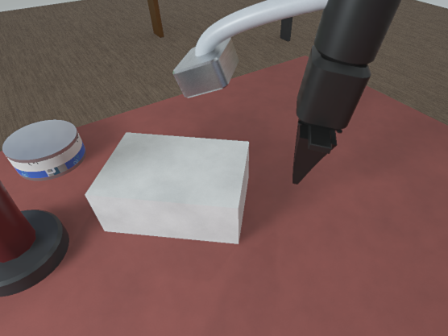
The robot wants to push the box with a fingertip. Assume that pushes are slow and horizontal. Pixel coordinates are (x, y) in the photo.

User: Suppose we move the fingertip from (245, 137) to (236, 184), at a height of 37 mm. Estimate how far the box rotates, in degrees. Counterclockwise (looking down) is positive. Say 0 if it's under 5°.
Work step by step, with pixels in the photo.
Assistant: In the photo, it goes mostly down.
The center of mass is at (179, 185). Projected to the push's height, it's at (178, 180).
The push's line passes right of the center of mass.
Pushing down, right of the center of mass, turns it clockwise.
Answer: -29
